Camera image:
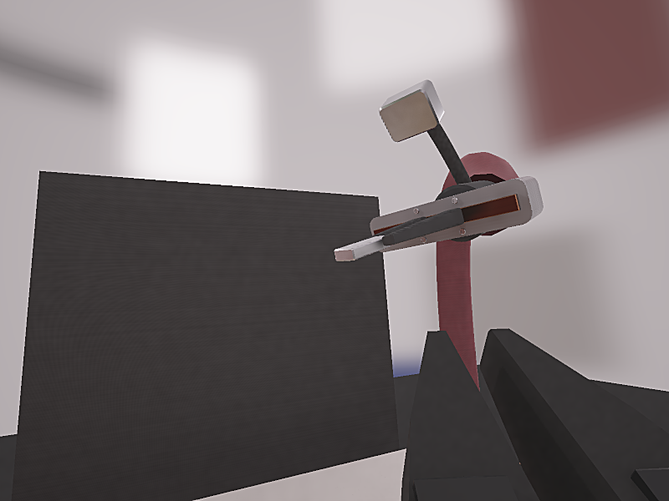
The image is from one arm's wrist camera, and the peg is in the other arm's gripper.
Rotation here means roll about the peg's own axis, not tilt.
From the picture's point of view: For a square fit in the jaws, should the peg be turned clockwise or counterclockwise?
Counterclockwise

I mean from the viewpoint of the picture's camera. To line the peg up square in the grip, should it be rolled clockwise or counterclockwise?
Counterclockwise
